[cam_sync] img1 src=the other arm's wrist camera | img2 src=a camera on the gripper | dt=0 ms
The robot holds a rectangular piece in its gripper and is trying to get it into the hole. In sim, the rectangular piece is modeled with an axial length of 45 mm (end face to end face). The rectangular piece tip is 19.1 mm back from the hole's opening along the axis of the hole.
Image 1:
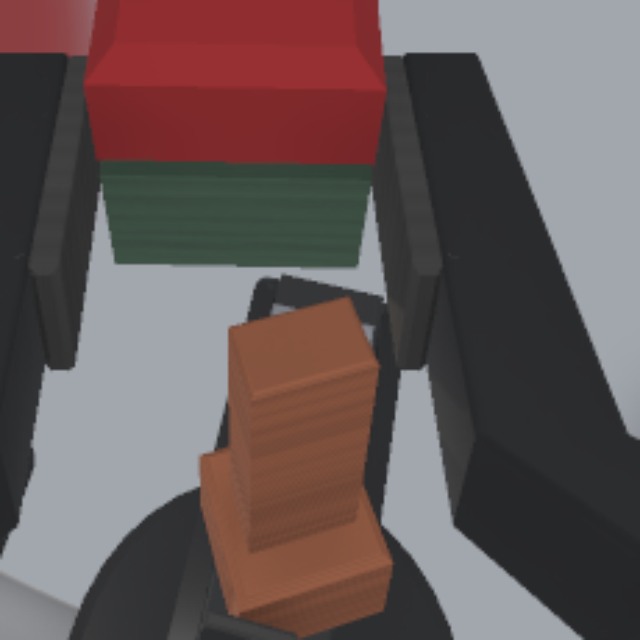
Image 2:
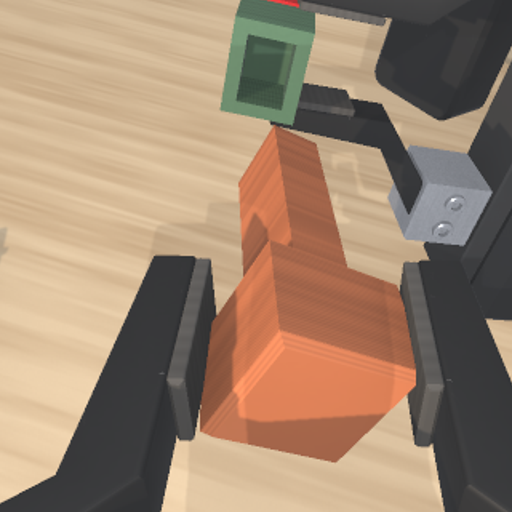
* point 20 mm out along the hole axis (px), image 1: (238,302)
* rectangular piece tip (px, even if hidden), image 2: (276,161)
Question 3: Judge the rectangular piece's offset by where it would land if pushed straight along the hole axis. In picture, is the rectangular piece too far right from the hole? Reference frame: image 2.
Yes
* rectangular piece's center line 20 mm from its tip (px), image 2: (288,244)
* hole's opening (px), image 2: (265,73)
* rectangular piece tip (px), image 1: (302,342)
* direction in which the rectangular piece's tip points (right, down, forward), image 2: [-0.11, -0.59, 0.80]
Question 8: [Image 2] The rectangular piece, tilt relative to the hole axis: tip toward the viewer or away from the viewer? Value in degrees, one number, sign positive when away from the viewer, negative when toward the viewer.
-1
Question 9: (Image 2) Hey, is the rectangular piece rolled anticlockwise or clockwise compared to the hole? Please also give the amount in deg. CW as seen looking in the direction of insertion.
18 degrees clockwise
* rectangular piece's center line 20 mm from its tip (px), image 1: (295,453)
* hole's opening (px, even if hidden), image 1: (238,186)
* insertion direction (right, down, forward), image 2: [0.03, -0.56, 0.83]
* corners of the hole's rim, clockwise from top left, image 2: (247,34), (296,44), (281,110), (235,100)
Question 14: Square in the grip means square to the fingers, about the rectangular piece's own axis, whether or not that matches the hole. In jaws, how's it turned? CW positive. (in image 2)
+30°
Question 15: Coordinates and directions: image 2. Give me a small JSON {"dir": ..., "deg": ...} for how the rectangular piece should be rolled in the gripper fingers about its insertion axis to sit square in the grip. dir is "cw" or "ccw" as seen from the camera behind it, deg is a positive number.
{"dir": "ccw", "deg": 30}
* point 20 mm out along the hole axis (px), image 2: (256,127)
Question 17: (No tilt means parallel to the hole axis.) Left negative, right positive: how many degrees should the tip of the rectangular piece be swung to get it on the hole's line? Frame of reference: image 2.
8°
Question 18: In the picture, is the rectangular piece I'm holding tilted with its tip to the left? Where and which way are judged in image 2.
Yes
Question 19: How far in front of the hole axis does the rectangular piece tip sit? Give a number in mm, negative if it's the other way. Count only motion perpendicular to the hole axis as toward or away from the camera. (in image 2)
-6
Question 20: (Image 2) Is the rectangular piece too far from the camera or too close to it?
Too far from the camera, by 6 mm.
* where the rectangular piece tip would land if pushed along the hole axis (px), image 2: (281,107)
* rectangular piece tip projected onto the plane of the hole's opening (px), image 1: (312,235)
